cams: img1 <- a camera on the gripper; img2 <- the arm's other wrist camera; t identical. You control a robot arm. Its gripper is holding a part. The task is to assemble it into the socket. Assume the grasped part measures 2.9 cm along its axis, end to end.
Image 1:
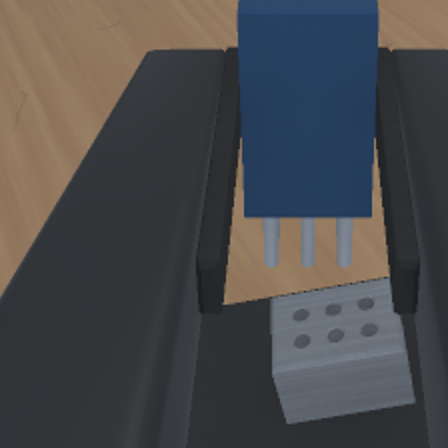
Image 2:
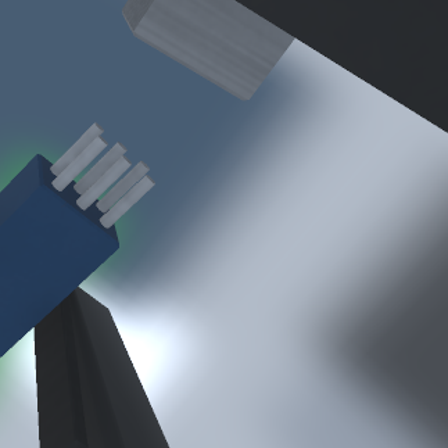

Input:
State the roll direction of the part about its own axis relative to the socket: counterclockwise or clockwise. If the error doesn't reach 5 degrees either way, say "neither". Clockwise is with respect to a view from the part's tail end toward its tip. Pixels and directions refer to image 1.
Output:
neither
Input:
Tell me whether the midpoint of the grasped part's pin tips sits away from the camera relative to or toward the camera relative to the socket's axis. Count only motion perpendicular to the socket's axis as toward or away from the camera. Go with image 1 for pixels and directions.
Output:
toward
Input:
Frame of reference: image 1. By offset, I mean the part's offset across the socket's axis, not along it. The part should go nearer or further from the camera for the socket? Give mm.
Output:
Further, 1.1 mm.
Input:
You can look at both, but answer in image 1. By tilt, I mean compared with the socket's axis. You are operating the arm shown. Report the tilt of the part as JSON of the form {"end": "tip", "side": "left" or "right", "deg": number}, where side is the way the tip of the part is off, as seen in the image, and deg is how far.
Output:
{"end": "tip", "side": "left", "deg": 11}
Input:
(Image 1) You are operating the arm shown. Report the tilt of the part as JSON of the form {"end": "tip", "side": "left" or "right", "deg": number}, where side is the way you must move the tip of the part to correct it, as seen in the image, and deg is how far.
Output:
{"end": "tip", "side": "right", "deg": 11}
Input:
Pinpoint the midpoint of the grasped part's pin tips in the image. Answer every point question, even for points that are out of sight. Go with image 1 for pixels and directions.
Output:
[307, 249]
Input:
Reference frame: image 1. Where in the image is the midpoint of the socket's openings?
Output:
[334, 320]
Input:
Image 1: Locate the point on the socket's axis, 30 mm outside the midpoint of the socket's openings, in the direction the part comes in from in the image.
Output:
[275, 87]
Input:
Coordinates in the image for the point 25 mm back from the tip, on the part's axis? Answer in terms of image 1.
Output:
[307, 28]
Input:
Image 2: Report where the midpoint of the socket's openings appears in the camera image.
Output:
[180, 56]
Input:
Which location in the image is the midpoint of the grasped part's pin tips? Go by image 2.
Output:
[124, 152]
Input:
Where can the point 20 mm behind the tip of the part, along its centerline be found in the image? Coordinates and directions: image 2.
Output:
[3, 272]
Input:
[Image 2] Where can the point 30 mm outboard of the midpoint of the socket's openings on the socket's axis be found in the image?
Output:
[31, 272]
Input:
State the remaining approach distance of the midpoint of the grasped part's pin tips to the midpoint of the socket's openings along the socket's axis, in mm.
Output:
11.5 mm
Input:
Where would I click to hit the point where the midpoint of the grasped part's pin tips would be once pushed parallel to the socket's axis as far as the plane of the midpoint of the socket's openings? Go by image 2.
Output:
[187, 62]
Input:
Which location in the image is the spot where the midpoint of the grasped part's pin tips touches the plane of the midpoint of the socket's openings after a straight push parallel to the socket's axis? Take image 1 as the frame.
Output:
[328, 331]
